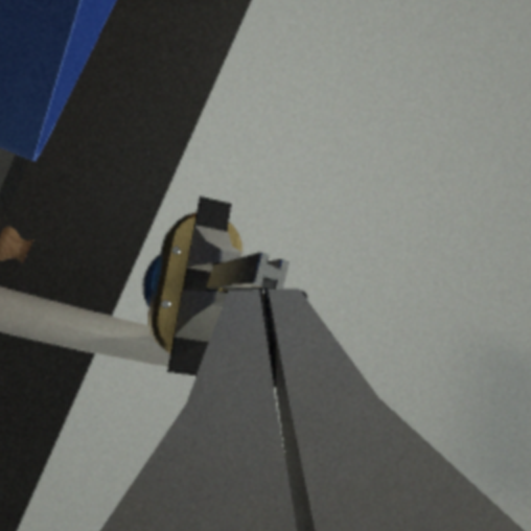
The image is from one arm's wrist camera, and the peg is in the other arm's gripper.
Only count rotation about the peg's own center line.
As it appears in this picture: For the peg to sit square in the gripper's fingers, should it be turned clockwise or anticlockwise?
Anticlockwise
